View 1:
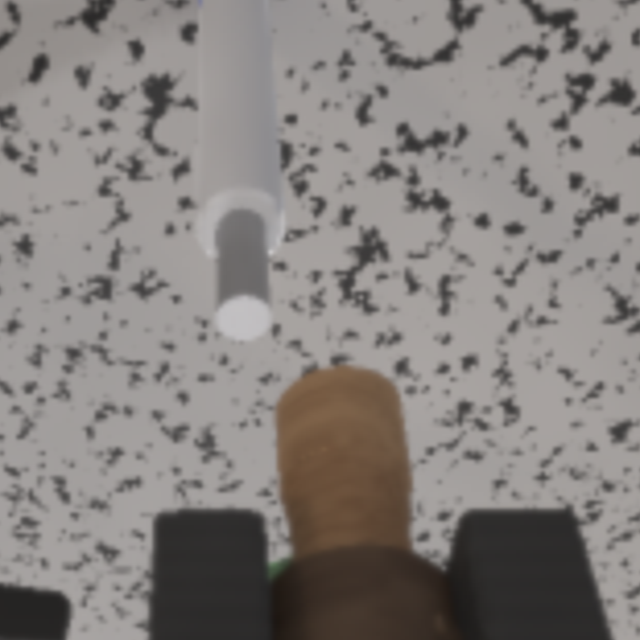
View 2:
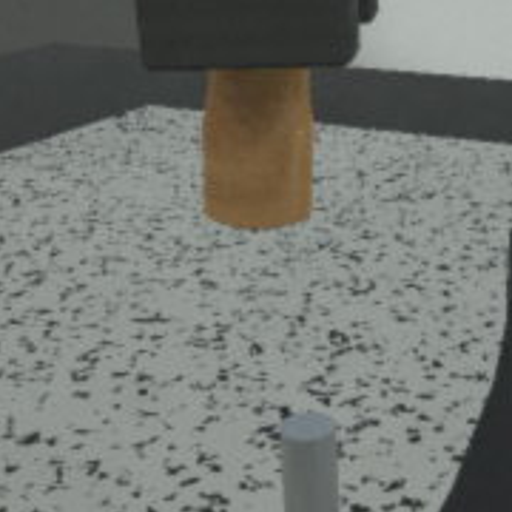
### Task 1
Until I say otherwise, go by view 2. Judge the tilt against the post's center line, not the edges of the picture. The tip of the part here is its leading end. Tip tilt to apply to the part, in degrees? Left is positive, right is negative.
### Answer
-4°
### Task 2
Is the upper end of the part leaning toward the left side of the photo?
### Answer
No
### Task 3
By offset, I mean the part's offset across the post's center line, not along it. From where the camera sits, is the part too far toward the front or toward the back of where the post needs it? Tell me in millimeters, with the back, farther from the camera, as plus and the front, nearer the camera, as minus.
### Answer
+9 mm
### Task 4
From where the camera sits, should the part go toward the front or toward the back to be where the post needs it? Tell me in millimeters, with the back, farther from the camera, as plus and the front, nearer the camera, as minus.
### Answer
-9 mm
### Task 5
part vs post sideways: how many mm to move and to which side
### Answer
4 mm, right
